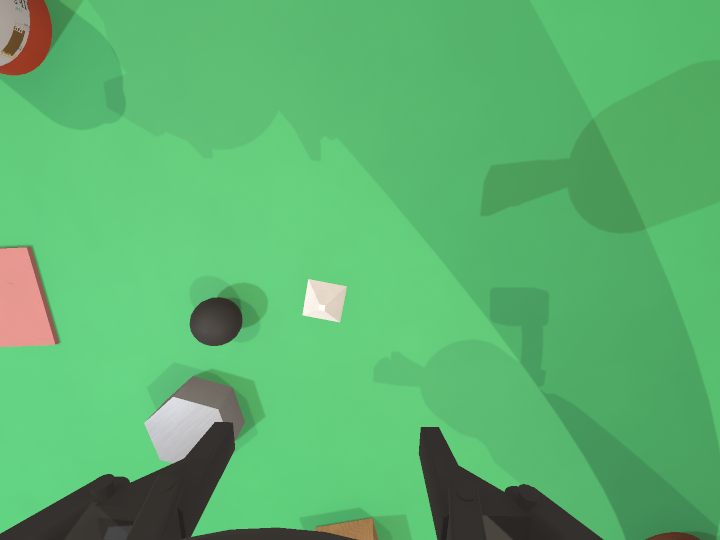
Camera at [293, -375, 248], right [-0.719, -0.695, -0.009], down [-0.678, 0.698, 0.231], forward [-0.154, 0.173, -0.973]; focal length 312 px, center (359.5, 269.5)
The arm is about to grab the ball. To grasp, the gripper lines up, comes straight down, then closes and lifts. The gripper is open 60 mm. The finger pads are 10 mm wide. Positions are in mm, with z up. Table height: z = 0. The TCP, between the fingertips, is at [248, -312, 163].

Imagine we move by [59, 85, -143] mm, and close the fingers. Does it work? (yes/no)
yes

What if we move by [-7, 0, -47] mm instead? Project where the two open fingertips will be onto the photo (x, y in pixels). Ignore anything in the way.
[285, 370] and [412, 372]

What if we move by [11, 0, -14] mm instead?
[225, 388] and [391, 392]
